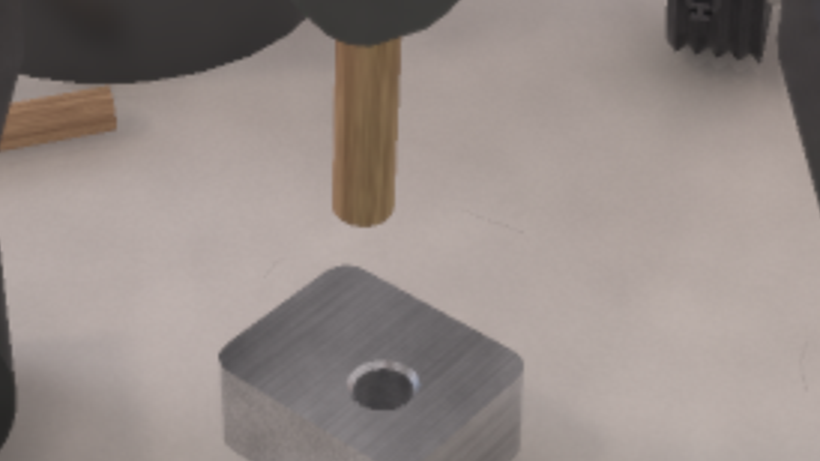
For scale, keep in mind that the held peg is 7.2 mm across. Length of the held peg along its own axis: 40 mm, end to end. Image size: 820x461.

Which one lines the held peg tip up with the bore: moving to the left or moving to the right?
Right

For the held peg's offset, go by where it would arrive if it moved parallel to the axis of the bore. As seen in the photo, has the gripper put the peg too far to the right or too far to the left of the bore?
It has put it too far to the left.

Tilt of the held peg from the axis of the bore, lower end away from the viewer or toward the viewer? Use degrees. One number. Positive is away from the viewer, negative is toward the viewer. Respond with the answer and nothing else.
5

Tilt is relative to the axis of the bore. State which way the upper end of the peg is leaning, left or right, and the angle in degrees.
Right, 2 degrees

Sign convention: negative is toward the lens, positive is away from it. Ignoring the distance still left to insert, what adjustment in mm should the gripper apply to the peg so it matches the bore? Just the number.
1.3

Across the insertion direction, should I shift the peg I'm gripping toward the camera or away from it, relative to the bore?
I should shift it away from the camera.
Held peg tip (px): [363, 206]
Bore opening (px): [383, 385]
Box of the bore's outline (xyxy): [352, 364, 413, 406]
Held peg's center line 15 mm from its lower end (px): [366, 105]
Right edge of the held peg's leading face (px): [394, 206]
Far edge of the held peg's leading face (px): [363, 185]
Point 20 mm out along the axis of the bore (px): [382, 258]
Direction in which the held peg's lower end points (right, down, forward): [-0.04, 0.81, 0.59]
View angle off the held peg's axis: 48°
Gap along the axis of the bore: 28.9 mm
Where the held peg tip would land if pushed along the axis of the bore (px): [364, 392]
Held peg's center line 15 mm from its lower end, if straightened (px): [362, 99]
